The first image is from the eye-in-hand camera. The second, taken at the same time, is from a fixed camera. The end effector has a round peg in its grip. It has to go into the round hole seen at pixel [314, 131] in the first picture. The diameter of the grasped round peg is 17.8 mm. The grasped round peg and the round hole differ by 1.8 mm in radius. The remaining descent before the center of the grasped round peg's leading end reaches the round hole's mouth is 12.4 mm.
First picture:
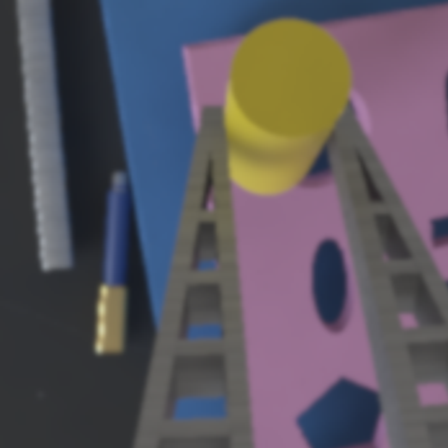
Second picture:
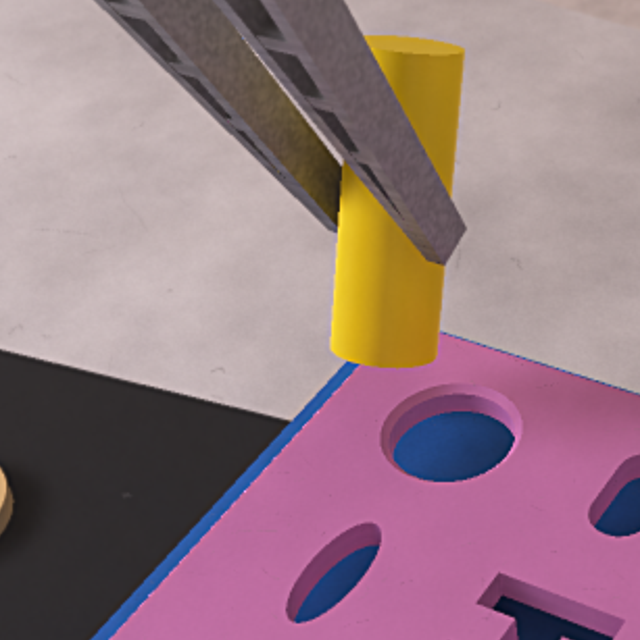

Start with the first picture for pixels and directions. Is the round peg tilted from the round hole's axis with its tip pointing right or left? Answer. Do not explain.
Right

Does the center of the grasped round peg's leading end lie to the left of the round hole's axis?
Yes

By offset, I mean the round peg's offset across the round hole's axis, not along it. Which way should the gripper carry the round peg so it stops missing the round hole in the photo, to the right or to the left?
It should carry it to the right.

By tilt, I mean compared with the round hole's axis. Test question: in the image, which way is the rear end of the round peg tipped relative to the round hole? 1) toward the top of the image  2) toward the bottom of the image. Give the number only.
1
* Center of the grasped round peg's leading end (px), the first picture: (267, 149)
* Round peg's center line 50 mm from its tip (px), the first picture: (290, 77)
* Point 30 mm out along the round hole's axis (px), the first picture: (353, 167)
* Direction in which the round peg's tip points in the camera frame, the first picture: [0.03, 0.23, 0.97]
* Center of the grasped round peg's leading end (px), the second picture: (383, 350)
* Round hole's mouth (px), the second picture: (451, 431)
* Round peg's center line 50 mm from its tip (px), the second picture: (408, 45)
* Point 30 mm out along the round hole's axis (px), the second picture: (428, 292)
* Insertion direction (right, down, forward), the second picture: [0.09, 0.69, 0.71]
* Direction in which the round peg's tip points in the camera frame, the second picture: [-0.10, 0.92, 0.38]
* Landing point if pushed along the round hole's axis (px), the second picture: (394, 405)
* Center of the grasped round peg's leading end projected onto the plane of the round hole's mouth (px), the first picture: (256, 135)

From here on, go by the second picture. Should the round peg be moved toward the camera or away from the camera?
toward the camera

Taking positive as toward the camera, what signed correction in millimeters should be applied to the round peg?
+9 mm
